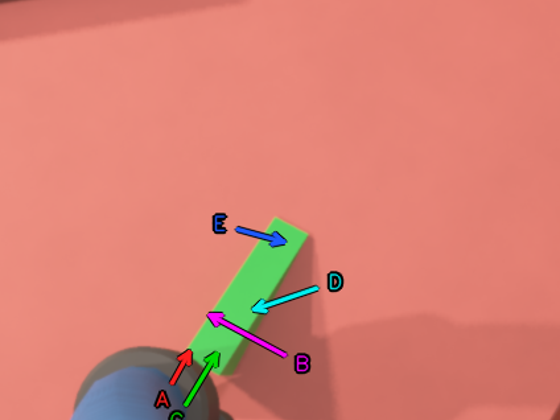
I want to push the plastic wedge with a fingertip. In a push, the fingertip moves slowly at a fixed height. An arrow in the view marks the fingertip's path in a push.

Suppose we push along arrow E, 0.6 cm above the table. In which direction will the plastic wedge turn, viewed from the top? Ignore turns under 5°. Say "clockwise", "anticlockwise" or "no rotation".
clockwise

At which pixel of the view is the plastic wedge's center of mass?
(238, 314)
